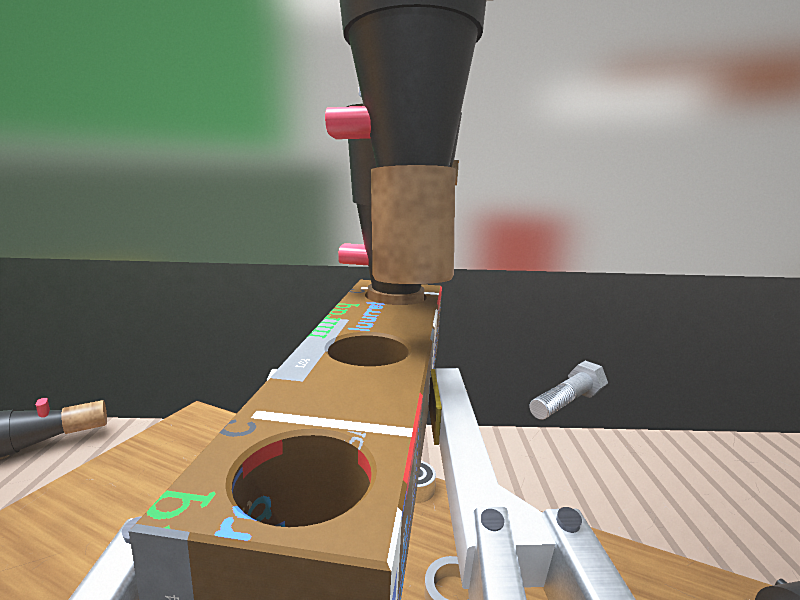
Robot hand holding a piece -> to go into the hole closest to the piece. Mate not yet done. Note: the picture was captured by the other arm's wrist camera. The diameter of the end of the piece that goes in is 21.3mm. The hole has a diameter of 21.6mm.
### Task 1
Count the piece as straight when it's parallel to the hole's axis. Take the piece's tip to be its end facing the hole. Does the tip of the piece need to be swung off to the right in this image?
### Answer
No.
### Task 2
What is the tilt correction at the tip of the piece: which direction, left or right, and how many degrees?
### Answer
Left, 3°
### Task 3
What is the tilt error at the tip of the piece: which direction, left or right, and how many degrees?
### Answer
Right, 3°
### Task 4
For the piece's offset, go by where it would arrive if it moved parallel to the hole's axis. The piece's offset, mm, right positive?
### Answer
11.2 mm
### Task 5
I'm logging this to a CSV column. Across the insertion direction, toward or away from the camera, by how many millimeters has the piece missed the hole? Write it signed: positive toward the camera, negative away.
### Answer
-3.4
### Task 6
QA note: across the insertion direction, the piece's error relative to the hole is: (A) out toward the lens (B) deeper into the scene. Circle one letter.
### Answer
B
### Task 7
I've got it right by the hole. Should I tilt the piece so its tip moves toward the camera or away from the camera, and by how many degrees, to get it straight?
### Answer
Tip away from the camera, 6°
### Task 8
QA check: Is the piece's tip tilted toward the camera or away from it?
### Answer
The tip is tilted 6° toward the camera.
